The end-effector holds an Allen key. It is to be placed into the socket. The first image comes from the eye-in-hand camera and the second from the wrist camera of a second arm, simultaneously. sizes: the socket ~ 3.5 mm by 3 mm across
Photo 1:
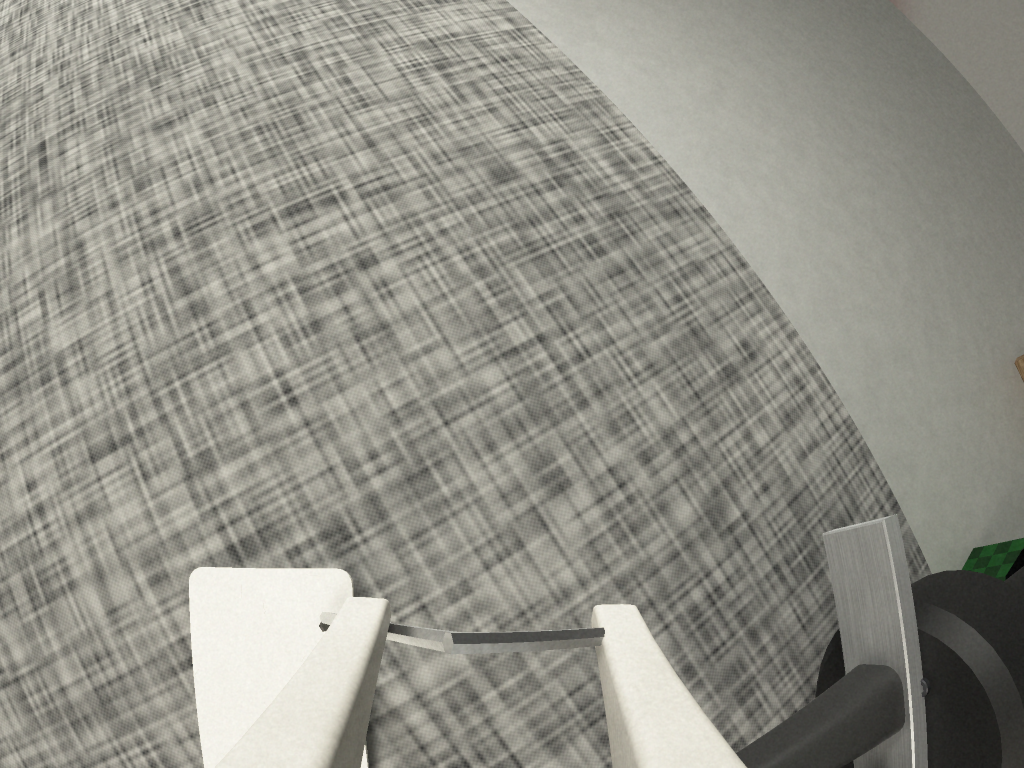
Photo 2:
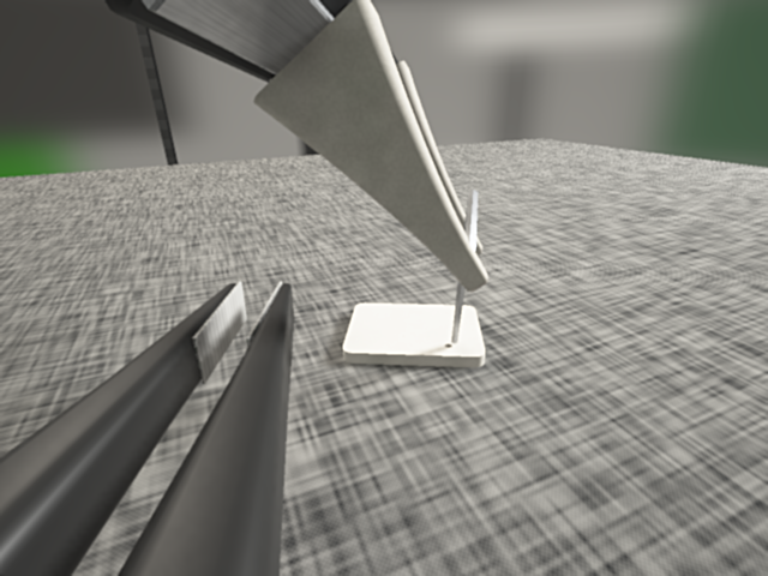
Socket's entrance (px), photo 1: (325, 626)
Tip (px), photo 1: (325, 617)
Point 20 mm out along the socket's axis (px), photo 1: (314, 633)
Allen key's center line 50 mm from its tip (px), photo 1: (406, 634)
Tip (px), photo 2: (454, 341)
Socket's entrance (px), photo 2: (448, 345)
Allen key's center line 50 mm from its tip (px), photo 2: (466, 244)
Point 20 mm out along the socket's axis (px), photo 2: (450, 300)
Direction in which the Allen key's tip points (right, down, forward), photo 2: [0.04, 0.69, 0.72]
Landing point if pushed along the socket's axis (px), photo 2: (454, 346)
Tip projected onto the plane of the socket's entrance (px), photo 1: (326, 616)
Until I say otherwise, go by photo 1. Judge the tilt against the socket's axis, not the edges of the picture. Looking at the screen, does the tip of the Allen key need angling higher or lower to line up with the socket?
Higher
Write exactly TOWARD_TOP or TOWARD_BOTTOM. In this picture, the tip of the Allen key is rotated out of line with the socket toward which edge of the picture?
TOWARD_BOTTOM
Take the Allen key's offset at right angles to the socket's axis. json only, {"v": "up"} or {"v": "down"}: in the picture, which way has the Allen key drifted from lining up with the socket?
{"v": "up"}
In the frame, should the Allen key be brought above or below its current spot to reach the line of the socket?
Below
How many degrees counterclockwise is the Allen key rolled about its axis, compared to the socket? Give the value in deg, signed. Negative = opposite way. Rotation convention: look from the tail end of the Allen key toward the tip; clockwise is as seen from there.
-6
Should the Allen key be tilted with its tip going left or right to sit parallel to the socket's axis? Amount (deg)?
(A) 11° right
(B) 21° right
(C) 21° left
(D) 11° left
B
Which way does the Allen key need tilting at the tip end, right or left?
Right
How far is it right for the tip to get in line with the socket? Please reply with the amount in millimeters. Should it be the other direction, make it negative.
-0.1
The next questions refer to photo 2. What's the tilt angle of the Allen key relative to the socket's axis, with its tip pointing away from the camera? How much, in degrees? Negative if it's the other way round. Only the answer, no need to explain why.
21
